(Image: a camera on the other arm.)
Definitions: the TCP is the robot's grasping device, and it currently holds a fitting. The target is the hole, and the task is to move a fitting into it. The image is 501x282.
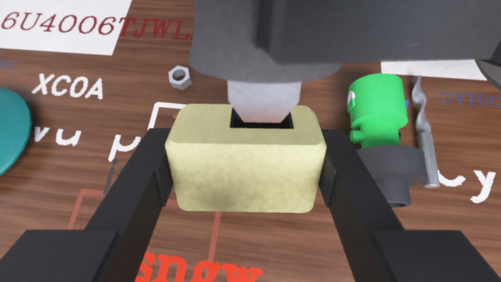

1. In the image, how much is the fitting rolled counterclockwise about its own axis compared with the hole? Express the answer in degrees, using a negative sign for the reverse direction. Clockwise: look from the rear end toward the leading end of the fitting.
0
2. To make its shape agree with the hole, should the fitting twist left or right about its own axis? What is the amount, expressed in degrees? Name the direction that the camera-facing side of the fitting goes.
0°
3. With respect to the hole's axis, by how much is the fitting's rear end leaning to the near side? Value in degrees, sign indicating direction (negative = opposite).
0
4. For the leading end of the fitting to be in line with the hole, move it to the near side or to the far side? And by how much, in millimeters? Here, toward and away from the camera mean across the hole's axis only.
13.6 mm to the far side
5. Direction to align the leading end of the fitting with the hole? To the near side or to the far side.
far side
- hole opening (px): (261, 117)
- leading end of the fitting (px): (261, 116)
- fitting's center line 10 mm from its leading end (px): (263, 83)
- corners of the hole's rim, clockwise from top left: (234, 108), (287, 109), (290, 127), (232, 126)
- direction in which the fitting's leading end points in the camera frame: [-0.01, 0.80, 0.60]
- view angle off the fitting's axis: 58°
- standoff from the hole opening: 8.5 mm
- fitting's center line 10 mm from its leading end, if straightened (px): (263, 83)
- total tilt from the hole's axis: 0°
